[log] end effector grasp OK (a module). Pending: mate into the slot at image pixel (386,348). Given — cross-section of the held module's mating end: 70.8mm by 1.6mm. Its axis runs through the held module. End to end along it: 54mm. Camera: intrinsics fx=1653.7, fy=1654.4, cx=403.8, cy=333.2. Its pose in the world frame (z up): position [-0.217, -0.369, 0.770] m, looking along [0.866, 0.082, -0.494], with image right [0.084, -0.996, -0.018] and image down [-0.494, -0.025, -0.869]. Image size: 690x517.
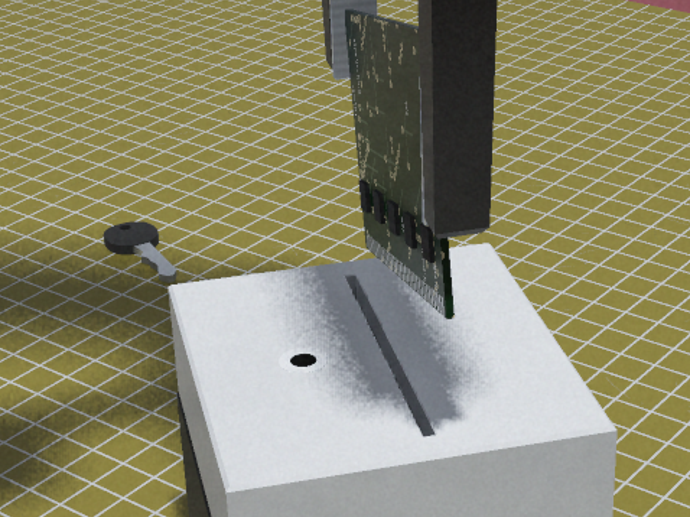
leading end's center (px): (406, 280)
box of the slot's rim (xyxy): [345, 275, 435, 434]
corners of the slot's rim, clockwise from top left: (345, 276), (356, 275), (435, 432), (422, 434)
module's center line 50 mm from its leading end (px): (384, 37)
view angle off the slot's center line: 60 degrees
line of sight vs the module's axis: 77 degrees
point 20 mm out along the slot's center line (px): (384, 266)
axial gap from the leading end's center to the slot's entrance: 20.8 mm
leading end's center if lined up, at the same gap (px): (384, 263)
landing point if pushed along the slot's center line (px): (407, 366)
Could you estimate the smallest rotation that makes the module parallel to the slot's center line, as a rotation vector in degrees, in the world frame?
[5, -14, 0]
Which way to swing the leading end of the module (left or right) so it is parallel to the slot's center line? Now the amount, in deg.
left, 4 degrees
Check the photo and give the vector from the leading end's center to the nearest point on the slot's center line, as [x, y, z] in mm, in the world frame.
[7.4, 5.2, 0.0]
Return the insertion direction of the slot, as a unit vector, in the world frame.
[0.00, 0.00, -1.00]
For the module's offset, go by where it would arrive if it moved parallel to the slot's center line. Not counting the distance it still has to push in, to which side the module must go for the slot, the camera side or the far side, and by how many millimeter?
To the far side, 7.9 mm.
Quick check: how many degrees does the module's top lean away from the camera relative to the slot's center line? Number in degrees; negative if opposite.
14
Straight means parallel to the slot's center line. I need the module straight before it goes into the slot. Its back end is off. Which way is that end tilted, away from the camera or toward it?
Away from the camera.
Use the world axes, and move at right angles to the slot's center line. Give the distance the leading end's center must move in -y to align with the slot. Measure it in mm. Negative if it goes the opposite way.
-5.2
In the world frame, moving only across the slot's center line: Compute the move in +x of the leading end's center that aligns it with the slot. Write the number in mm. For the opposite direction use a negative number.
7.4
